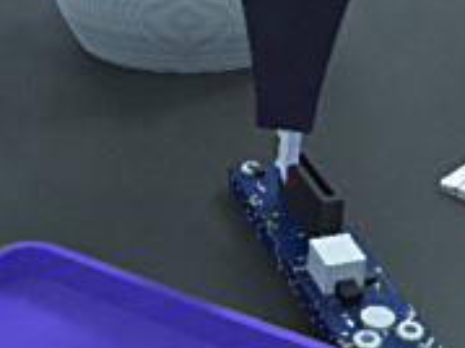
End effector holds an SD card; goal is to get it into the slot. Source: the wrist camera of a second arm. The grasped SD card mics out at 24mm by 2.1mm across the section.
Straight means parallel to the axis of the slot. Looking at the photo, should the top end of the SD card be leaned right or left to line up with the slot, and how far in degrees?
Left, 3°
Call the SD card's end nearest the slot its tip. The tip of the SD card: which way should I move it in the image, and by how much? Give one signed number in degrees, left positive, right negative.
-3°
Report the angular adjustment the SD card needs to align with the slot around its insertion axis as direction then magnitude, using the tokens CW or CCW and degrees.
CCW 10
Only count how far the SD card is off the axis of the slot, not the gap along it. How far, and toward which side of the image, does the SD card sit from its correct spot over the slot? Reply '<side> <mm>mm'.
left 6.9mm
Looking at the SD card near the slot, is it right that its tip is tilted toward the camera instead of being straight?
No
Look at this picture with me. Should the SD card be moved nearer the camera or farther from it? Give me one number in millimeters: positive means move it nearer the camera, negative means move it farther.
-10.7 mm
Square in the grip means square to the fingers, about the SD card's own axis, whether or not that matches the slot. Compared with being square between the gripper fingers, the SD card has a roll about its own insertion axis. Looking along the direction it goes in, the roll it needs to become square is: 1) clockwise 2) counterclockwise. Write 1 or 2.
1
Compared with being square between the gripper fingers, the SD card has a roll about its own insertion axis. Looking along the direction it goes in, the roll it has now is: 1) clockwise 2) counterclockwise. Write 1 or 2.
2
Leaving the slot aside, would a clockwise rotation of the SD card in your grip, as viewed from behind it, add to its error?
No
